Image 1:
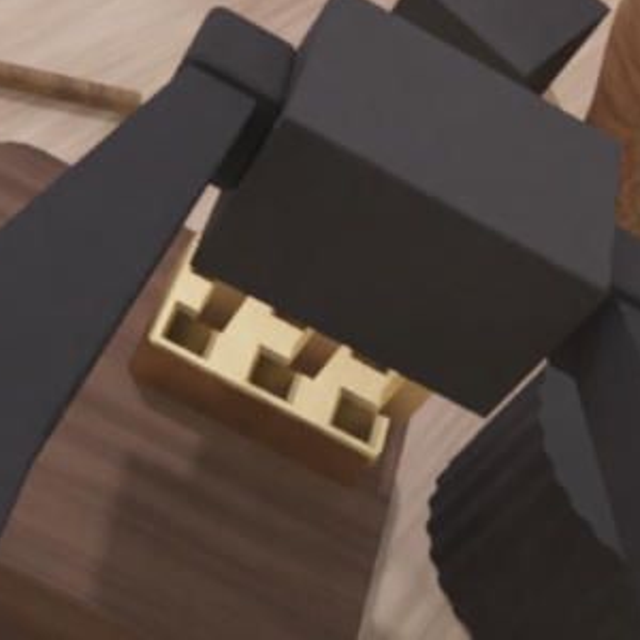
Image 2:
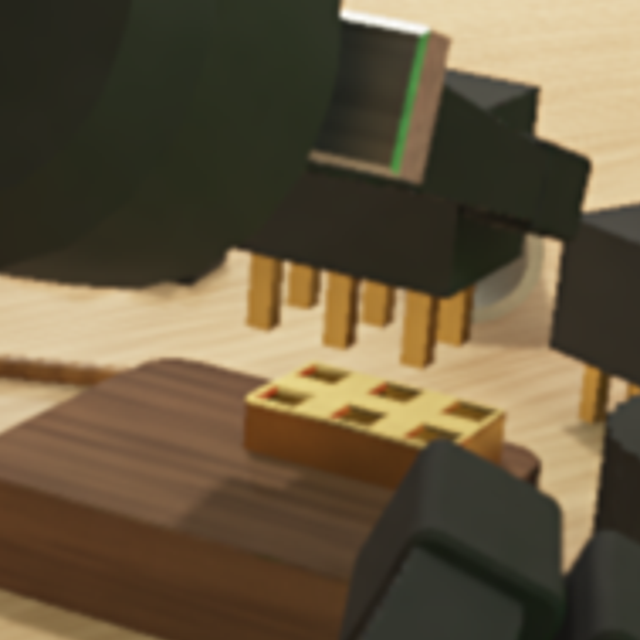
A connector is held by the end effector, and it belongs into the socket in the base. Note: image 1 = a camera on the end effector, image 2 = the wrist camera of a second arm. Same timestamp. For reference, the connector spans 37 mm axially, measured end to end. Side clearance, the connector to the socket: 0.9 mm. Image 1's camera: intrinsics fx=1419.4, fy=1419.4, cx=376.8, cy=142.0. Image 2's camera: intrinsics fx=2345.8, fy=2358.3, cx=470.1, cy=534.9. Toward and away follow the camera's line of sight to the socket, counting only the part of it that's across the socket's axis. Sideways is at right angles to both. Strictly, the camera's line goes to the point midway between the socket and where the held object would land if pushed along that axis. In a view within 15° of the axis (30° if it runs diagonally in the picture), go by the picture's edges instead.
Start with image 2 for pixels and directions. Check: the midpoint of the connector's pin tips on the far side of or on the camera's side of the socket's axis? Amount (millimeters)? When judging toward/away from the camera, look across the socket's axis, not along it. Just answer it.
Camera's side, 7.0 mm
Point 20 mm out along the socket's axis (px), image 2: [389, 271]
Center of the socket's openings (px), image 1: [287, 340]
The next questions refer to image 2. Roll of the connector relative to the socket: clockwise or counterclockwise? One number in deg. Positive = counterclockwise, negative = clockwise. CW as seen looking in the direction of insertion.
1
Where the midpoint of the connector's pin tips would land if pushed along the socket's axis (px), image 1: [270, 383]
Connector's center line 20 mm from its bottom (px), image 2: [370, 195]
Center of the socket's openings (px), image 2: [377, 403]
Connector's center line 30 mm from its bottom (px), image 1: [437, 169]
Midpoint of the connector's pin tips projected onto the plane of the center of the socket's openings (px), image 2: [351, 418]
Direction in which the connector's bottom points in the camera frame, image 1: [-0.47, 0.64, 0.61]
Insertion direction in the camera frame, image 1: [-0.47, 0.64, 0.61]
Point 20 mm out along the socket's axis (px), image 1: [357, 249]
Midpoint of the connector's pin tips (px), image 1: [315, 326]
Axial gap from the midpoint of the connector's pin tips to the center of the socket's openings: 12.8 mm
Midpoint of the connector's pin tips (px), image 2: [358, 333]
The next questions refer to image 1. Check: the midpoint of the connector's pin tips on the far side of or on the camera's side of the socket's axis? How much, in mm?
Camera's side, 7.6 mm
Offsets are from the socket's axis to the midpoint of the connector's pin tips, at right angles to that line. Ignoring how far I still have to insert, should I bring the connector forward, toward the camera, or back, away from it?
I should bring it back.
